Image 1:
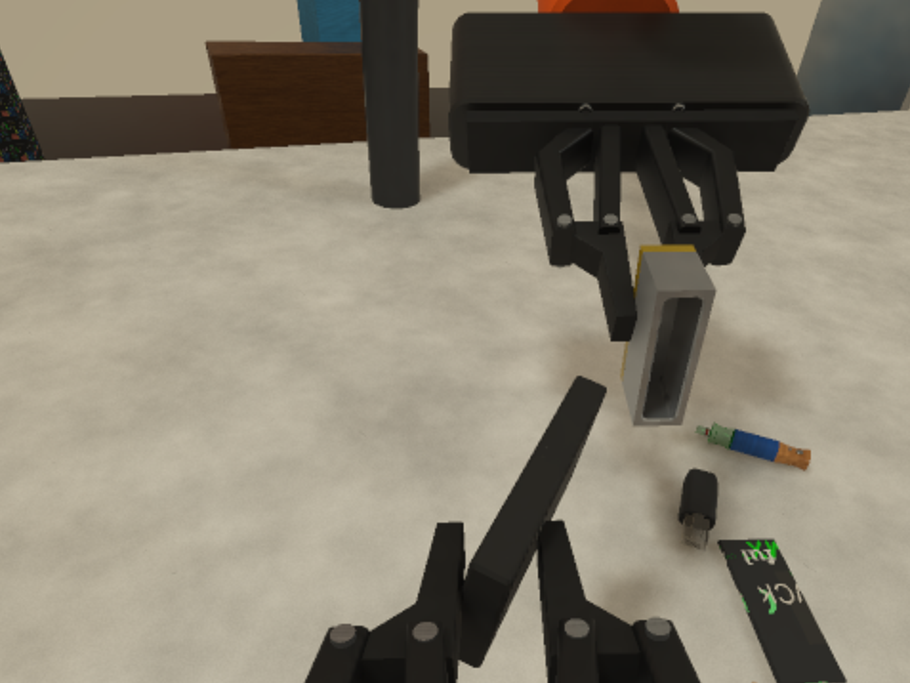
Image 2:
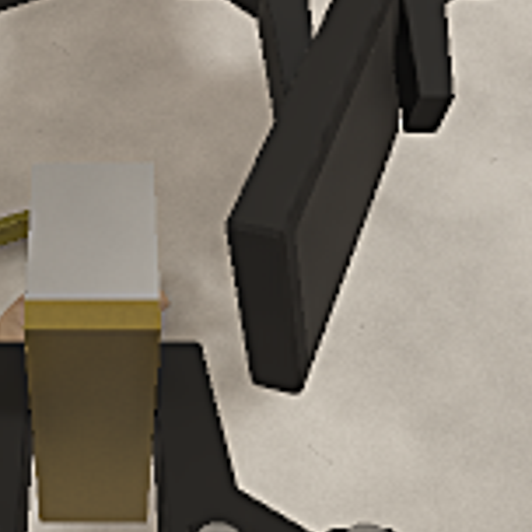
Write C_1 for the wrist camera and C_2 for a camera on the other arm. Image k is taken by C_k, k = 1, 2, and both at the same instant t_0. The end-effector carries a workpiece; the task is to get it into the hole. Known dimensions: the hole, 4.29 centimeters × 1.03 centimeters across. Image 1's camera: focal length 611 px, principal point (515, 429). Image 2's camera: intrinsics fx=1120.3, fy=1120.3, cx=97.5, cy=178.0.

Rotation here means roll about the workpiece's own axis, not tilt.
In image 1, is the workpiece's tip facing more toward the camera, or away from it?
away

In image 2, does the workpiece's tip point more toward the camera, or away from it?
toward

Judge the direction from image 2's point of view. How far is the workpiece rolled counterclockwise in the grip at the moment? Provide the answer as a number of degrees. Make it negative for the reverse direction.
12

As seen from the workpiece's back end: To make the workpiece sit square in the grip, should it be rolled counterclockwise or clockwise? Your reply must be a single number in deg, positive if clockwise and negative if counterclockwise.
-12

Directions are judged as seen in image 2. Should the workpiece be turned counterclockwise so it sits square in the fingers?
no

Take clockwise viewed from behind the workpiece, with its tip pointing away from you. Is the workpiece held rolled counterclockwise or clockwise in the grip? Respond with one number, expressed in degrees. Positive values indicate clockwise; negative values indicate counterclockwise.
12
